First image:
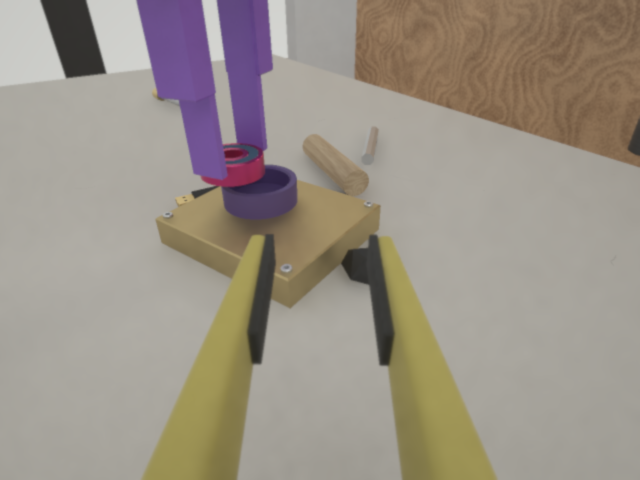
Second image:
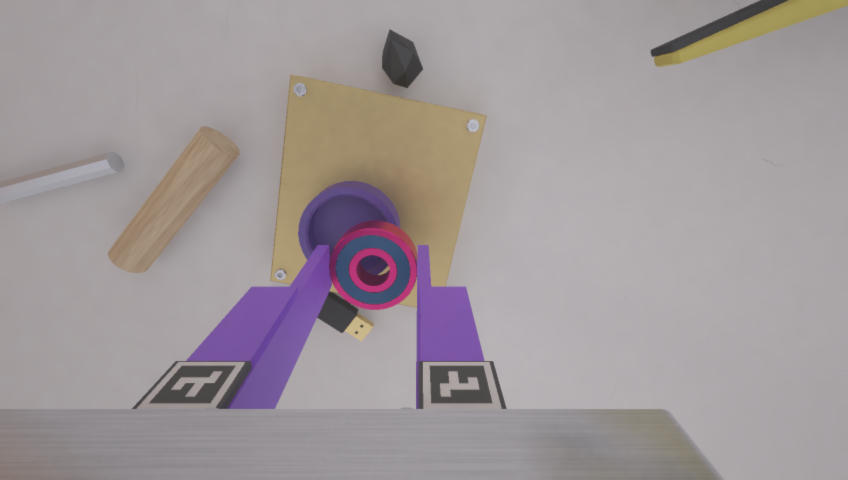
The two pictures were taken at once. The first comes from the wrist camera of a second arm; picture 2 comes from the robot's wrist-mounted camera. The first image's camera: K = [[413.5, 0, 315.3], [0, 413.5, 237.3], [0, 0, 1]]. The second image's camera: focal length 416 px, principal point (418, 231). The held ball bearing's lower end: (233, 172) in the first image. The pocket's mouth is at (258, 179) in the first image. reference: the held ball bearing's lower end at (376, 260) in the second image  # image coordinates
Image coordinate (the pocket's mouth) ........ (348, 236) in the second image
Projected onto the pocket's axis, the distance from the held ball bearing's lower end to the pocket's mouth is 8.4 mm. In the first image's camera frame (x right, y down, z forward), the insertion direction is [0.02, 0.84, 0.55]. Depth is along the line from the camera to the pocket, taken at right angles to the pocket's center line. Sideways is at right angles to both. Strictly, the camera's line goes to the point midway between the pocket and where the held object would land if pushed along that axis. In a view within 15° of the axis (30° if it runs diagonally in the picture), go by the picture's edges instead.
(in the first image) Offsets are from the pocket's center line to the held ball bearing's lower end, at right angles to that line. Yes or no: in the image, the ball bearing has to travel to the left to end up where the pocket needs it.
No
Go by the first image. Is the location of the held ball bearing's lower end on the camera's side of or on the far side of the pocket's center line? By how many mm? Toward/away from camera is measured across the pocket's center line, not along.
6.2 mm to the camera's side
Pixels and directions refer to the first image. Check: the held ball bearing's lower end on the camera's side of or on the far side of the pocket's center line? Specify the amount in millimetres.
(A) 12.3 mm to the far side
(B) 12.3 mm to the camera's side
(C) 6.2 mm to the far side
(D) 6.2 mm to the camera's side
D
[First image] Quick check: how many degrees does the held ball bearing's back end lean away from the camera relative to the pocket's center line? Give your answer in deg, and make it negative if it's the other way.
+1
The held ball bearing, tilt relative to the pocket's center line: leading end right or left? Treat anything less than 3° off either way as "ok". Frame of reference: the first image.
ok
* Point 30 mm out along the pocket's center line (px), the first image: (254, 131)
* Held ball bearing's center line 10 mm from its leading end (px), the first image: (231, 156)
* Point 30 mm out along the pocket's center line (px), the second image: (335, 261)
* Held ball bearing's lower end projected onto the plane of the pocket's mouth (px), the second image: (378, 253)
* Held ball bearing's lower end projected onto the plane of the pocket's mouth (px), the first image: (234, 185)
